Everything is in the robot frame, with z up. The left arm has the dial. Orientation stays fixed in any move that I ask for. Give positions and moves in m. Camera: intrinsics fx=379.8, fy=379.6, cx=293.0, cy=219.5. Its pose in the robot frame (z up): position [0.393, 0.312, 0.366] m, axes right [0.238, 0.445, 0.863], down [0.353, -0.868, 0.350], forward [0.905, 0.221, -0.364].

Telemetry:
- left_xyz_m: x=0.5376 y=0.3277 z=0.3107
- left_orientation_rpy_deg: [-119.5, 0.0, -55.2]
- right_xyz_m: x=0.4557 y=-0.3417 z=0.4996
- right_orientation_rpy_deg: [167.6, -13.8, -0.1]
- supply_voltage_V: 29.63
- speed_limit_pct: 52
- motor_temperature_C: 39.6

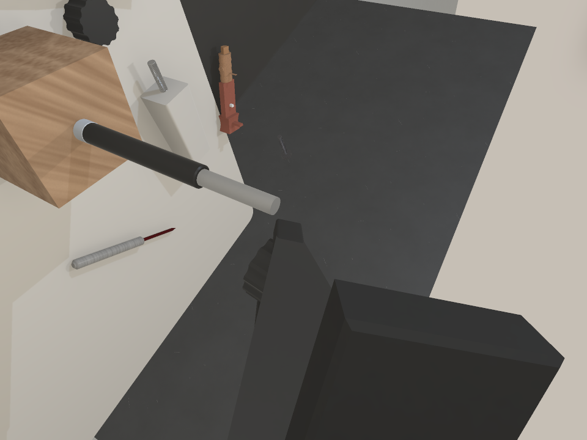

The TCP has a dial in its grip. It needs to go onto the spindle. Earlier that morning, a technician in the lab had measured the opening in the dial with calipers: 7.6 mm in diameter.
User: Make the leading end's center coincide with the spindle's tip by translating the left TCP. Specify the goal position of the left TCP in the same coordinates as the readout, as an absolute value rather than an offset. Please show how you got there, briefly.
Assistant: Now at x=0.5376 y=0.3277 z=0.3107
Move by x=-0.0118 y=0.0207 z=-0.0017
x: 0.5376 - 0.0118 = 0.5258
y: 0.3277 + 0.0207 = 0.3484
z: 0.3107 - 0.0017 = 0.3090
So: x=0.5258 y=0.3484 z=0.3090
